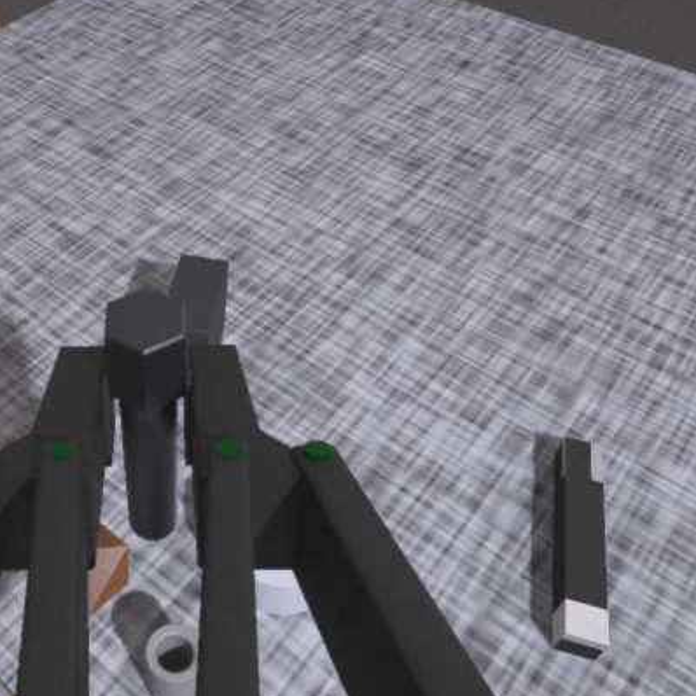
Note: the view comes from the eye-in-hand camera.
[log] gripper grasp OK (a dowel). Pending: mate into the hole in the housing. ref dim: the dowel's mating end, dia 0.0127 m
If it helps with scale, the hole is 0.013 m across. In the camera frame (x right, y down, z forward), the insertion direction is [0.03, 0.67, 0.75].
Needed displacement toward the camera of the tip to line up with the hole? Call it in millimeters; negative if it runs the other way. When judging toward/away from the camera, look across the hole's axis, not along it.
0
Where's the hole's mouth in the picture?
(174, 652)
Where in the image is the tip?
(153, 521)
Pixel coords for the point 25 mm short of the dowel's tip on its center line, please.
(151, 469)
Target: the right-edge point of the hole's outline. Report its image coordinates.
(193, 651)
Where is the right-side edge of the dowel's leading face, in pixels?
(170, 521)
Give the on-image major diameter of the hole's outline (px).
38
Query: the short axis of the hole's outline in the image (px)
37
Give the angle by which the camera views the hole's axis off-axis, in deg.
21
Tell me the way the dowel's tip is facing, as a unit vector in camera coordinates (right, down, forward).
[0.03, 0.67, 0.75]
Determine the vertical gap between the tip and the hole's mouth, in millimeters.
89
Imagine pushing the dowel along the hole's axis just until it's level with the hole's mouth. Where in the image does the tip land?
(158, 650)
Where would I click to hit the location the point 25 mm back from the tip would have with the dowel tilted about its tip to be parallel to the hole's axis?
(151, 469)
